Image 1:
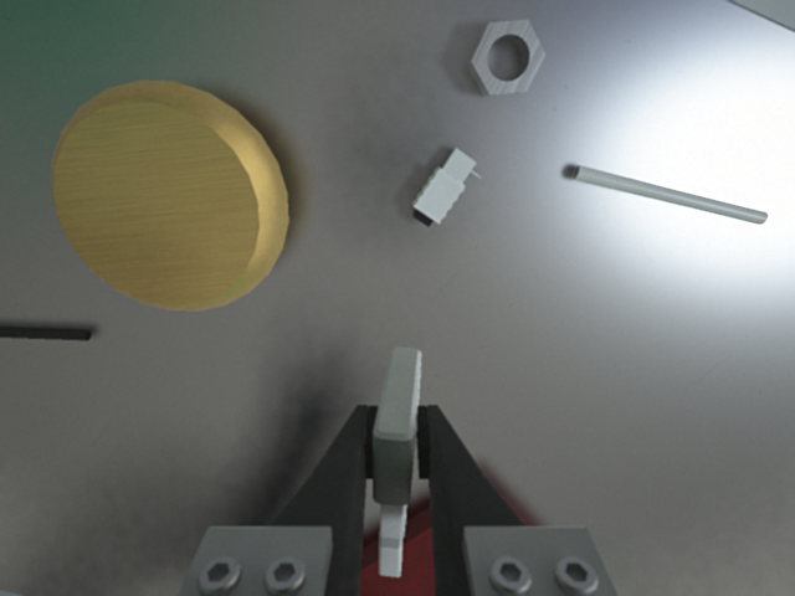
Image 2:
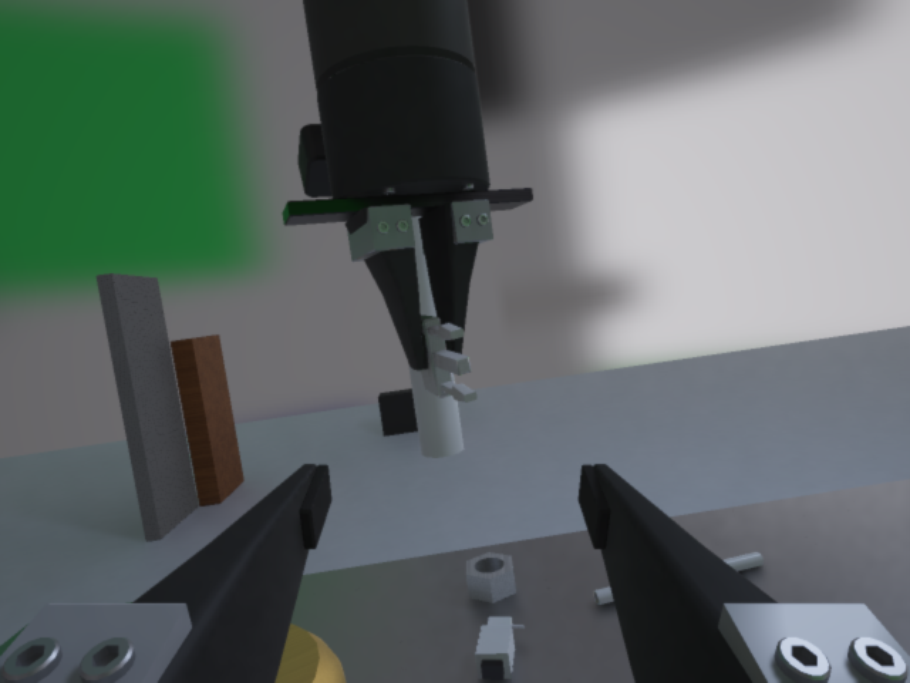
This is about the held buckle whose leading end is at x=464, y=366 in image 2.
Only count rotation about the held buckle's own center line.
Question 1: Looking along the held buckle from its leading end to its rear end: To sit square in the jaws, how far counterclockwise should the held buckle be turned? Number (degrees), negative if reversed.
-6

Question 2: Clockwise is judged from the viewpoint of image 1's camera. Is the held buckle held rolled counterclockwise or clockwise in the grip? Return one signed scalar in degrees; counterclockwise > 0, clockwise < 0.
-6
